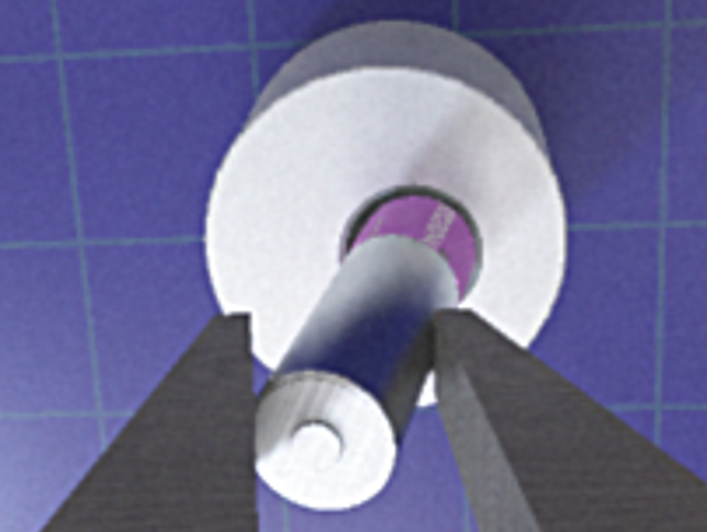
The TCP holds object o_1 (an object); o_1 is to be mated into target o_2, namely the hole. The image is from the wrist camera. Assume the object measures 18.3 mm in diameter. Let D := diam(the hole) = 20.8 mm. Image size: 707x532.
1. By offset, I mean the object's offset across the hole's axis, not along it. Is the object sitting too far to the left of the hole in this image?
No
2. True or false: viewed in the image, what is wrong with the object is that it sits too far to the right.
True
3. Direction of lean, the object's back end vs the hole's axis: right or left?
Left
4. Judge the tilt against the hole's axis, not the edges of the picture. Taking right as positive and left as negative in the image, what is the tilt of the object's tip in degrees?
10°
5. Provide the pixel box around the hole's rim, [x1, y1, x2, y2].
[345, 192, 476, 315]
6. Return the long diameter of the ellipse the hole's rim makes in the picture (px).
131 px
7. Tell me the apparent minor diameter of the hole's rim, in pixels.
122 px
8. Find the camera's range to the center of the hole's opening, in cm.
23.0 cm
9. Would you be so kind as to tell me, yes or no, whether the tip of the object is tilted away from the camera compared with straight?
No
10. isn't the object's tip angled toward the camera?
yes
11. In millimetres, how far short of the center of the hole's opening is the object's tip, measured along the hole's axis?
1.6 mm
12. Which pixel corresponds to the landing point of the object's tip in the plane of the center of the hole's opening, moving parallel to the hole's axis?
x=418, y=247
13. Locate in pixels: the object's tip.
x=418, y=250
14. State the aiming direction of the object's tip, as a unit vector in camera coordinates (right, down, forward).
[0.30, -0.37, 0.88]
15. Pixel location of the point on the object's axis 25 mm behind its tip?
x=386, y=311
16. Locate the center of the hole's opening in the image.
x=410, y=254
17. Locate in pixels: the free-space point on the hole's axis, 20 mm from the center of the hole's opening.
x=408, y=296
